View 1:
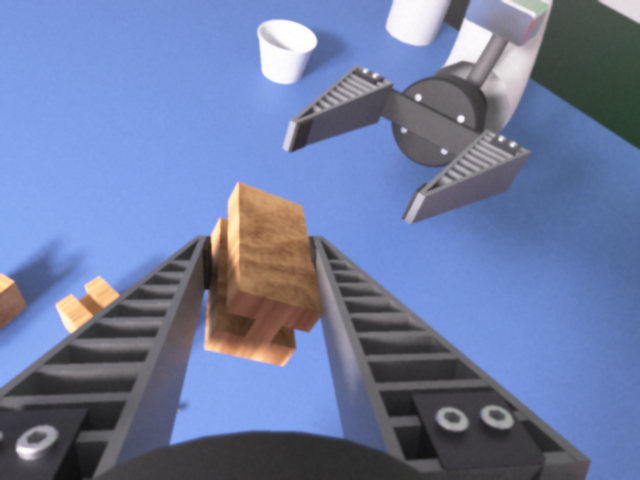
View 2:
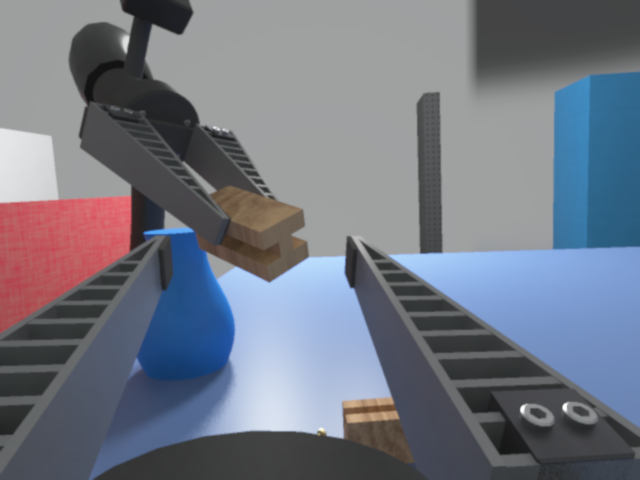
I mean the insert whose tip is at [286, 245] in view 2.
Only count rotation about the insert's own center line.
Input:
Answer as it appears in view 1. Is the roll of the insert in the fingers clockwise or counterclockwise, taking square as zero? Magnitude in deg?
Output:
Clockwise, 24.8°
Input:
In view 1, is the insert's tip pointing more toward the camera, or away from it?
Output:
Away
